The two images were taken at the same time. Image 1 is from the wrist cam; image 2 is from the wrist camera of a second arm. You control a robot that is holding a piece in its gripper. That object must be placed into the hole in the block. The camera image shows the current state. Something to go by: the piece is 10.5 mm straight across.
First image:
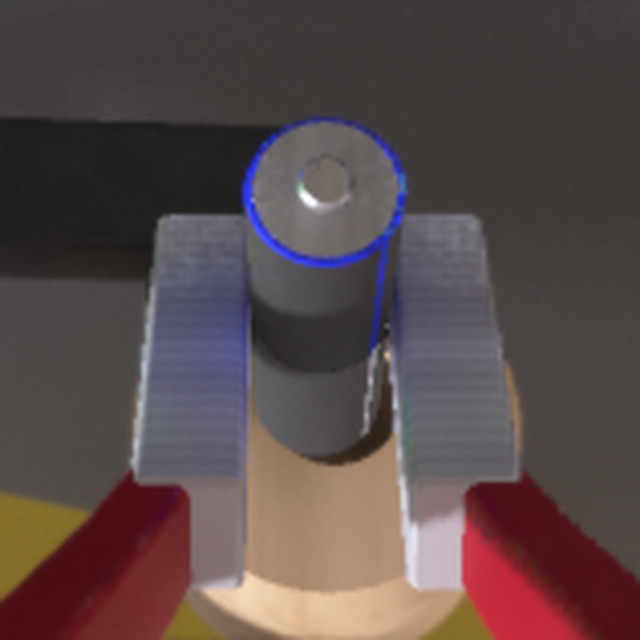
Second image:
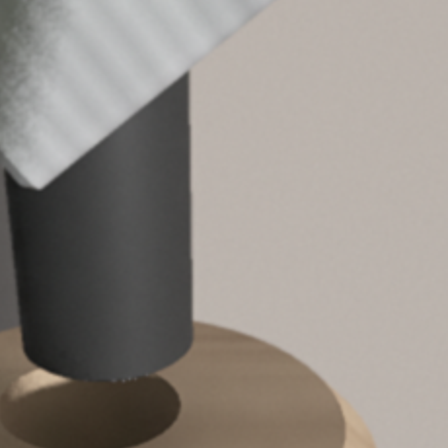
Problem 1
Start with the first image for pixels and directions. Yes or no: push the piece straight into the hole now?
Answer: No. Tilt the piece's rear end 2° toward the bottom of the picture, pivoting on its leading end. Shift the piece 2 mm to the right and 1 mm toward the top of the picture. Then guide it straight in.
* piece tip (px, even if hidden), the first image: (316,394)
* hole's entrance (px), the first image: (334,395)
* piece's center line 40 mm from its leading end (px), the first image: (324,212)
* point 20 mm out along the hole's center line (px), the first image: (339,326)
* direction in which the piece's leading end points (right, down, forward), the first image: [-0.01, 0.50, 0.86]
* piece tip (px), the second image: (108,344)
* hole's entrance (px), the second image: (89,403)
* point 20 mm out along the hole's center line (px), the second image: (81,93)
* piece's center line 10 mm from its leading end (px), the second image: (98,187)
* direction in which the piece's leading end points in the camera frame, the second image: [0.04, 0.89, 0.45]
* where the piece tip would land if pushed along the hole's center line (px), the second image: (109,415)
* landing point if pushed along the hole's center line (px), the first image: (316,410)
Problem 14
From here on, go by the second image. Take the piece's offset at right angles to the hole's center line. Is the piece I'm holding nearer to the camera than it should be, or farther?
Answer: It's nearer than it should be.
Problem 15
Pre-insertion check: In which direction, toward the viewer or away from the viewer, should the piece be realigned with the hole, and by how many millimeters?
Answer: Away from the viewer, 2 mm
